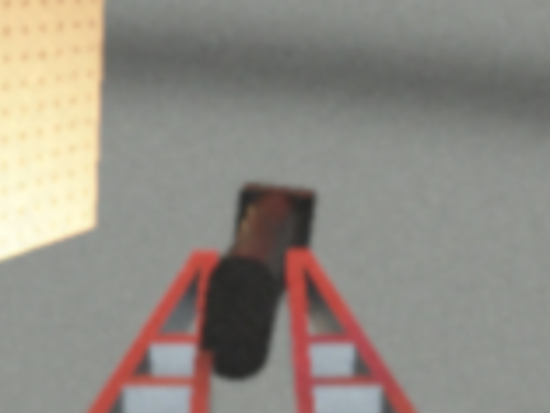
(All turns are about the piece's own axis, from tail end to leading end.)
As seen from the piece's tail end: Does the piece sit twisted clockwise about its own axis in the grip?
Yes
